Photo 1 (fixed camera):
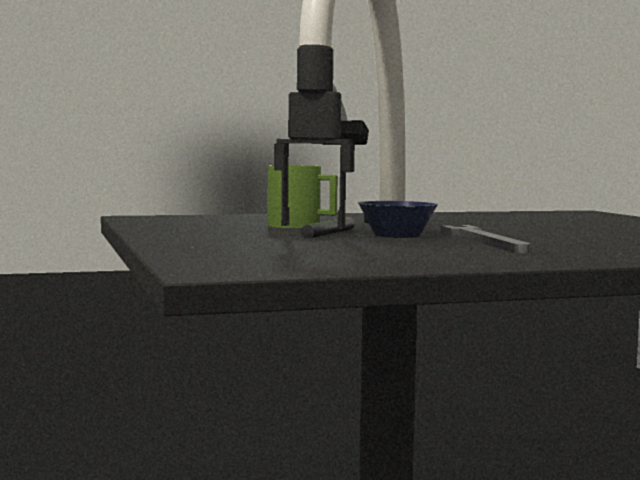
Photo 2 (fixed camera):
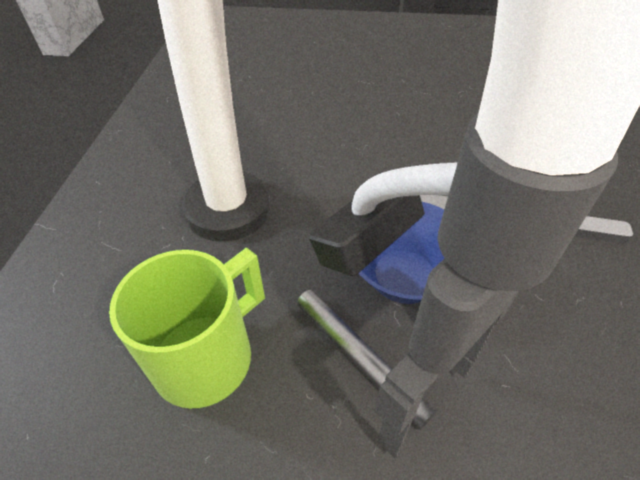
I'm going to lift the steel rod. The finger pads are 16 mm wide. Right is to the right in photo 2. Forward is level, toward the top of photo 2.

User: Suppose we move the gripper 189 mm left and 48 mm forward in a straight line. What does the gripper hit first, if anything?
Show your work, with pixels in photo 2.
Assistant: Path of the gripper's tip: (424, 405) to (179, 346)
Height above the table: 15 mm to 15 mm
After 61 mm, a finger hits the steel rod at (369, 346).
Answer: The steel rod
